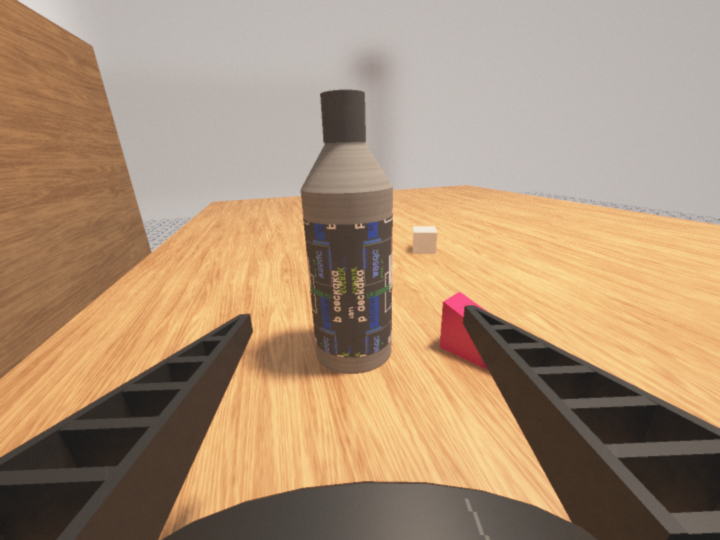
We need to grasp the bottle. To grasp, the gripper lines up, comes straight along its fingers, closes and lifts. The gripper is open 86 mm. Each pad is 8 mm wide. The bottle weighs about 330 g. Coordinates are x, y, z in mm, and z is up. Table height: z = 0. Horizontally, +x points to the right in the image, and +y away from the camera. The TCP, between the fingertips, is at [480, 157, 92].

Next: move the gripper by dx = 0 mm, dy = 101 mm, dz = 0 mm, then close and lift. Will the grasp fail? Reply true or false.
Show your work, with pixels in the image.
Open fingertips: [299, 249] and [419, 244]
Their height above the table: 92 mm
Way in: clear.
The fingers overlap it by 24 mm from their tips.
Width at the pads: 60 mm
Once gripped, the pads press on it about 20° from head-on.
Weight: about 330 g
Center of mass: [350, 262]
The pads can hold that.
Answer: false

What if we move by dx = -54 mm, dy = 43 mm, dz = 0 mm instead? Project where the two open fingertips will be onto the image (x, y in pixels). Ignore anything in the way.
[178, 283] and [338, 277]

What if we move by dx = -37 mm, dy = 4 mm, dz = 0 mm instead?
[166, 320] and [372, 312]

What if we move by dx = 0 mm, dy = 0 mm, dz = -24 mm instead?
[260, 371] and [458, 363]

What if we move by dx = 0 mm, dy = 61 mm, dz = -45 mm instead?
[293, 335] and [427, 330]

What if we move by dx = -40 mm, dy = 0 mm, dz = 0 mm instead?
[154, 325] and [365, 317]

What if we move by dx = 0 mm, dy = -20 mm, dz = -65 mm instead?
[260, 482] and [464, 473]

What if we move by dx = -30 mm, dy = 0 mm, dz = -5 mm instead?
[182, 335] and [390, 327]
